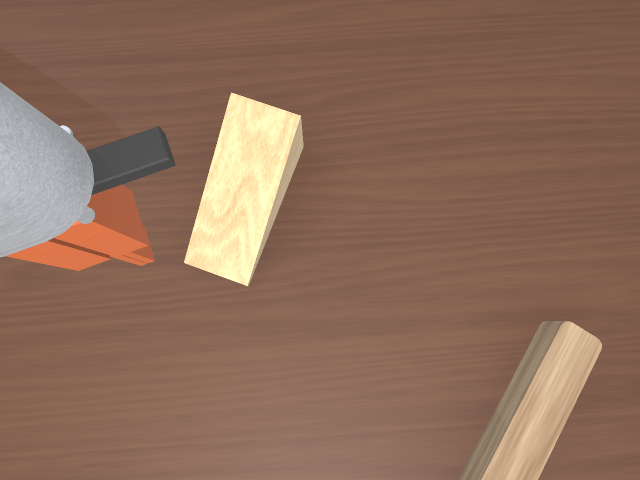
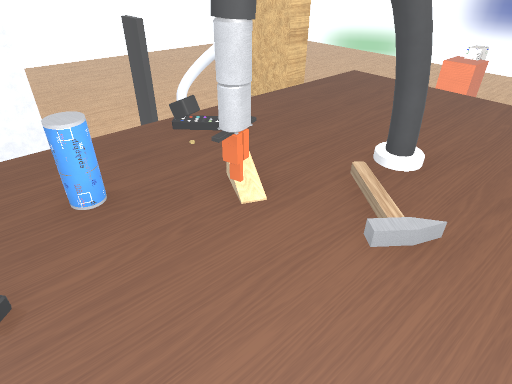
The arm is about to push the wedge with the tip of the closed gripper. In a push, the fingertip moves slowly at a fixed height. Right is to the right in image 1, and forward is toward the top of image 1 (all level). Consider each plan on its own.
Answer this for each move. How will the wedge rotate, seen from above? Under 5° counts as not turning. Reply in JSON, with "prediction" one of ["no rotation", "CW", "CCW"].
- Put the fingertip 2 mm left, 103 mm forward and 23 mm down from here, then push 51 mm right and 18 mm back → {"prediction": "CW"}
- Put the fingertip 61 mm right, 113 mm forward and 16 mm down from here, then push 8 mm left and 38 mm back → {"prediction": "no rotation"}
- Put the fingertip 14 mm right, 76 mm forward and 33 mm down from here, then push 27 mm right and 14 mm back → {"prediction": "CW"}
